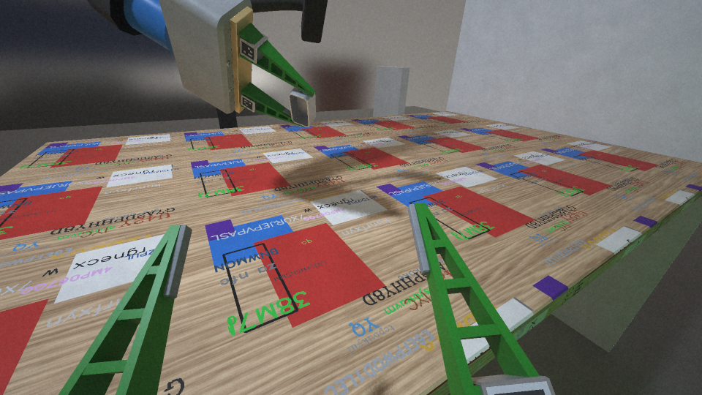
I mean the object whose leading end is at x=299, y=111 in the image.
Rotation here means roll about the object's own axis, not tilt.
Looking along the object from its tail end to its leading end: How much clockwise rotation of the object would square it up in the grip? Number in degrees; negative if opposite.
-16

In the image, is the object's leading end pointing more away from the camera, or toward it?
Toward
